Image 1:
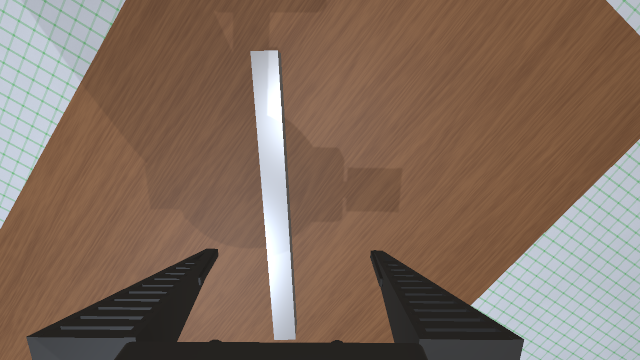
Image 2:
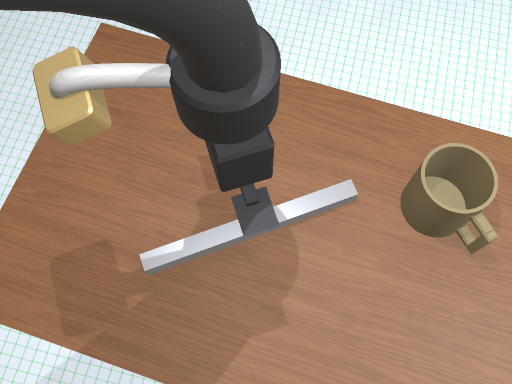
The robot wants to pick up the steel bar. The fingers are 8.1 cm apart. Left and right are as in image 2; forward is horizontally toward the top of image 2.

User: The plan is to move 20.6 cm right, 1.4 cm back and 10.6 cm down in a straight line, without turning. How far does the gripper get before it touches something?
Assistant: About 20.4 cm
